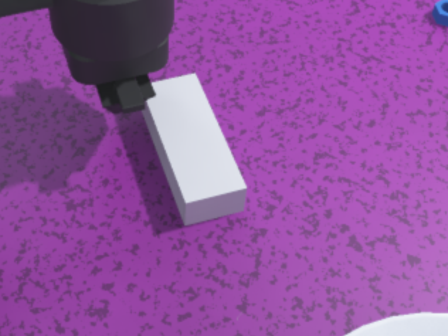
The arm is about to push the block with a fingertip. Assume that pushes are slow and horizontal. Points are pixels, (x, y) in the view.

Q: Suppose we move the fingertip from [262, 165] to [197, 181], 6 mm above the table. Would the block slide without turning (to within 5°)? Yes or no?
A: No
